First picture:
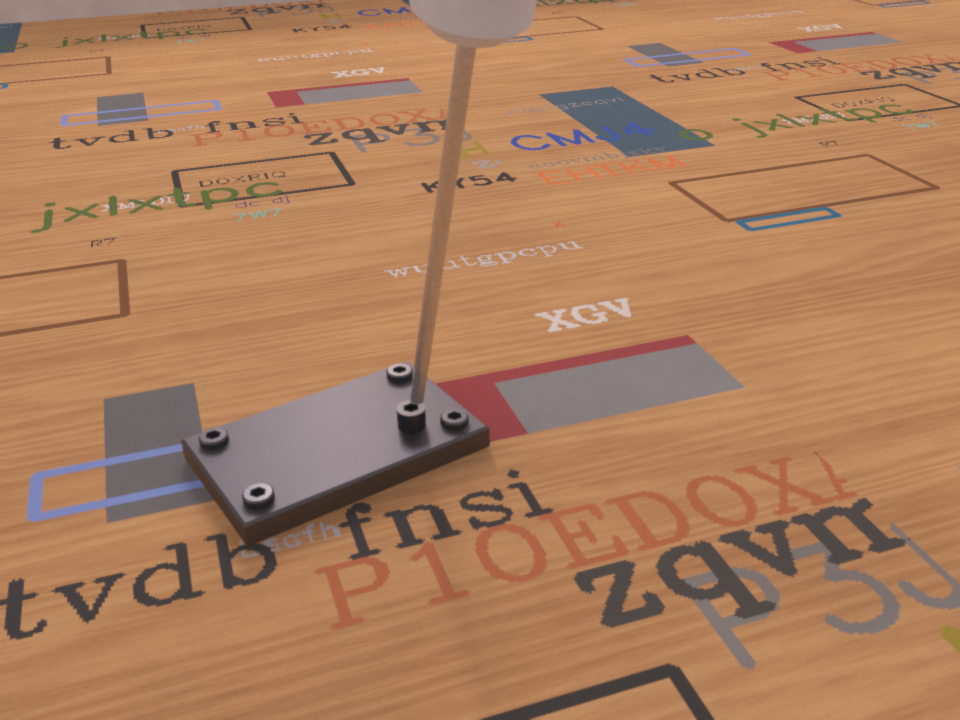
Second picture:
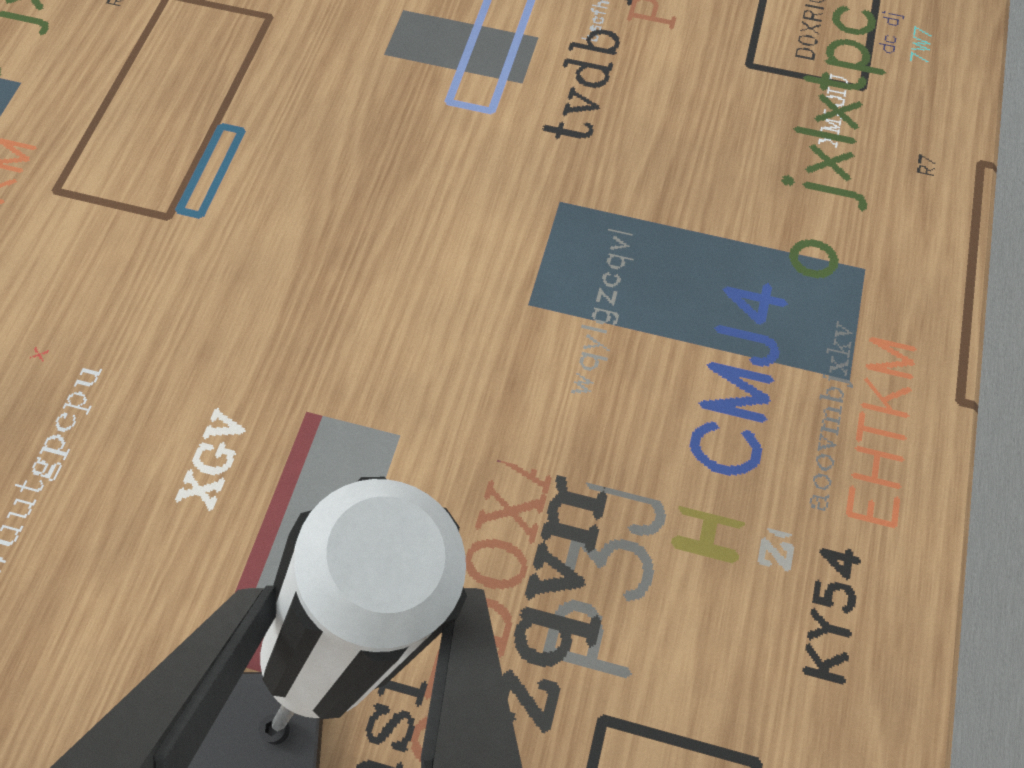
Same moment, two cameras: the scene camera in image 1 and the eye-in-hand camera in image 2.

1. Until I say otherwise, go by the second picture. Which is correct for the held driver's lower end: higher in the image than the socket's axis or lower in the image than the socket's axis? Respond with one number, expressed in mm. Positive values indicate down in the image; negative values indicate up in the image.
-0.4
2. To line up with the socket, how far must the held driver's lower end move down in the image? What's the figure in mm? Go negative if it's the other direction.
0.4
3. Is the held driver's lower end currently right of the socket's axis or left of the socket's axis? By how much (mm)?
1.9 mm right
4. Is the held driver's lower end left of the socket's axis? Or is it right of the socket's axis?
Right
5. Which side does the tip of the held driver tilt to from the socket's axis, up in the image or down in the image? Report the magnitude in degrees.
0.5° up
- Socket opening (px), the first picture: (410,407)
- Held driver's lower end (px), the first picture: (416,400)
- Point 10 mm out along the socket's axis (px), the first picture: (408,367)
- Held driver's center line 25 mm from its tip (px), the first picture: (428,313)
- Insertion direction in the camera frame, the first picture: [0.01, 0.86, 0.51]
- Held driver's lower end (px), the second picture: (278,724)
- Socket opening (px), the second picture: (272,728)
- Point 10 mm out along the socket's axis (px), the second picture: (262,722)
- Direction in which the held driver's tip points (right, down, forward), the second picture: [-0.28, 0.41, 0.87]
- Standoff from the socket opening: 2.8 mm
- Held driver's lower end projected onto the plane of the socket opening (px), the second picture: (280,726)
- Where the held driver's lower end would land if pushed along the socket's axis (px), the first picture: (417,411)
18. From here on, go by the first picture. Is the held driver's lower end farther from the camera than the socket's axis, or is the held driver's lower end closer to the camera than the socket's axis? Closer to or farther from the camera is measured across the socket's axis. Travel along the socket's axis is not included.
Closer
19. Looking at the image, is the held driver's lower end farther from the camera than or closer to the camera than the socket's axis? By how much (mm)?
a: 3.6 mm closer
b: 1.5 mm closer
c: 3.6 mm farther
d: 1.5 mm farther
b
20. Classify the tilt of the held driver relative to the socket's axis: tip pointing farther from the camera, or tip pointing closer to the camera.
Farther
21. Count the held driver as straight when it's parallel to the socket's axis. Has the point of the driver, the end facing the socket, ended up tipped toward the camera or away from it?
Away from it
